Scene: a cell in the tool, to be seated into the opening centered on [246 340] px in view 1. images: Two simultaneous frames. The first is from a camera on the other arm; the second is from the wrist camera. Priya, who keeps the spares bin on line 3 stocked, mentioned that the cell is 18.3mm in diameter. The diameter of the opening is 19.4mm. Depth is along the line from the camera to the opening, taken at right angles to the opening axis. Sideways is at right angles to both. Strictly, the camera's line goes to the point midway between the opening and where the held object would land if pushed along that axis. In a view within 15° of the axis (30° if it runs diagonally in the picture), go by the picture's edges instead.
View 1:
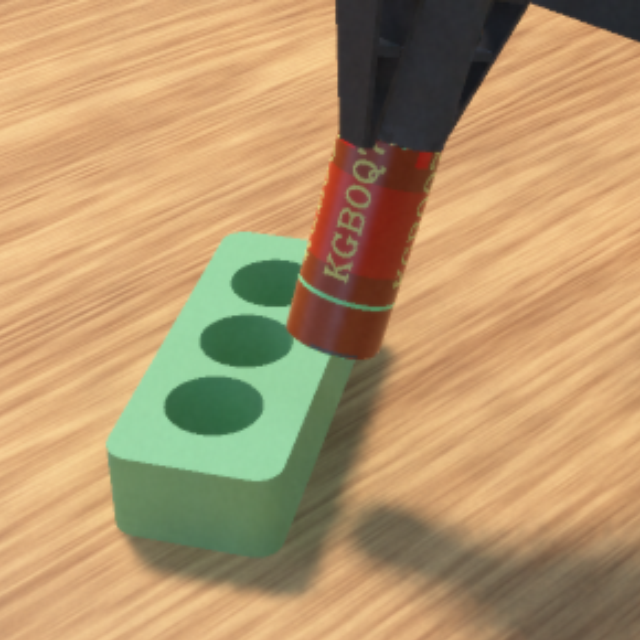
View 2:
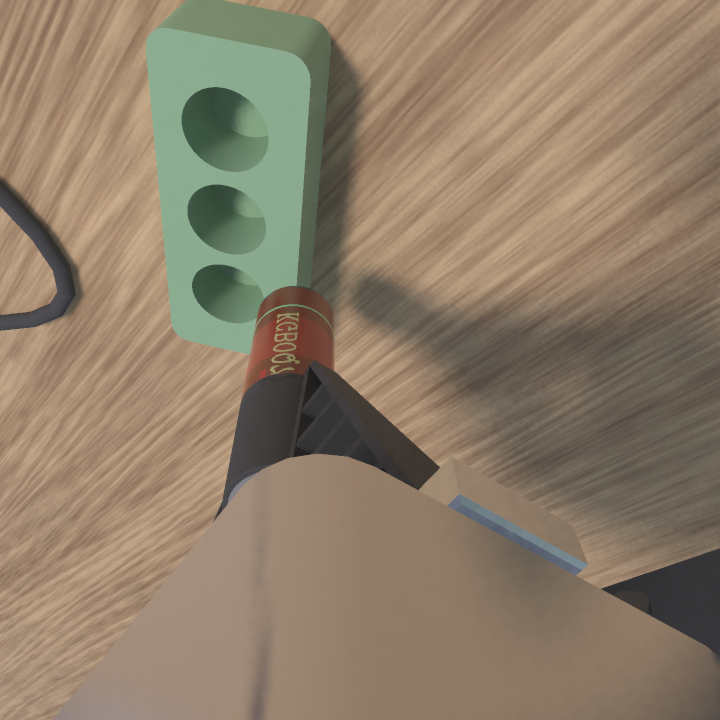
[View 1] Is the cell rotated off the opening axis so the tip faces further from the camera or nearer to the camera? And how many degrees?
nearer, 12°
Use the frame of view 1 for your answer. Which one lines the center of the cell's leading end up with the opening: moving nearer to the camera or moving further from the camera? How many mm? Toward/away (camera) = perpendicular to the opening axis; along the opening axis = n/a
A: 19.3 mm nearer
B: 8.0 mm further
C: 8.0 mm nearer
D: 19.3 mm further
D
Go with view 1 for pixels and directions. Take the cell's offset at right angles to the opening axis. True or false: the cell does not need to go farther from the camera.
False
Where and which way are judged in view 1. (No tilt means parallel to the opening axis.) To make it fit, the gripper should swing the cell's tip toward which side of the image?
Right
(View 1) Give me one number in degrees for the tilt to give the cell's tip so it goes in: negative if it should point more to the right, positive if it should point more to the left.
-14°
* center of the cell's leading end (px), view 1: (332, 339)
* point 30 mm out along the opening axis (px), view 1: (243, 202)
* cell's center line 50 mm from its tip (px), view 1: (414, 58)
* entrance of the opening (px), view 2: (226, 220)
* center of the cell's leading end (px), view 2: (295, 319)
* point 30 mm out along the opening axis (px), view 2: (180, 300)
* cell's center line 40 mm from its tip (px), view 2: (286, 418)
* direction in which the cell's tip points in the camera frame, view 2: [-0.03, -0.52, 0.85]
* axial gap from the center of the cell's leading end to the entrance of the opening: 12.9 mm
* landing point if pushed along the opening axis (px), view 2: (309, 286)
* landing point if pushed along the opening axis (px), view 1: (330, 396)
